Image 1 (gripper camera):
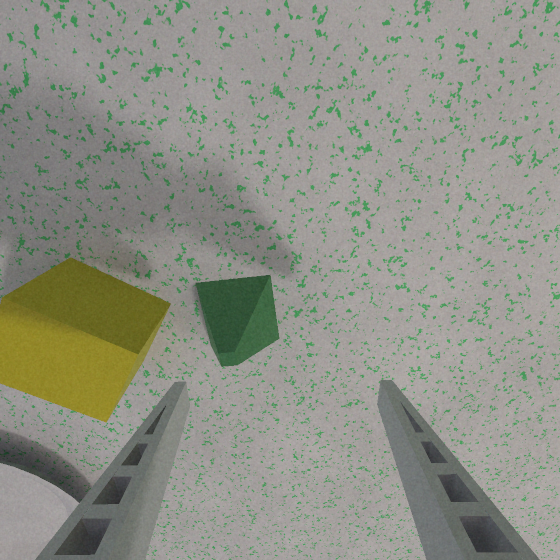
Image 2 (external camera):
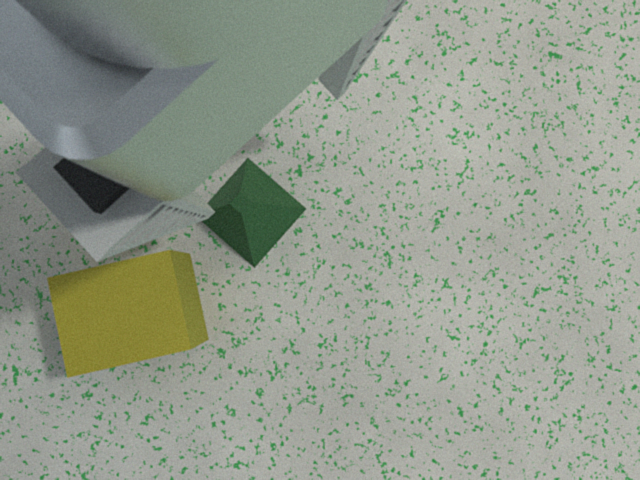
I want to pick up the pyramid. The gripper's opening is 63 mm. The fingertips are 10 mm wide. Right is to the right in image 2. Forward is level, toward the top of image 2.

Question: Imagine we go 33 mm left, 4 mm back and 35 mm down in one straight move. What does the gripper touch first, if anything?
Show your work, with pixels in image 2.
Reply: Path of the gripper's tip: (267, 145) to (198, 170)
Height above the table: 64 mm to 29 mm
Nothing is in the way.
Answer: Nothing
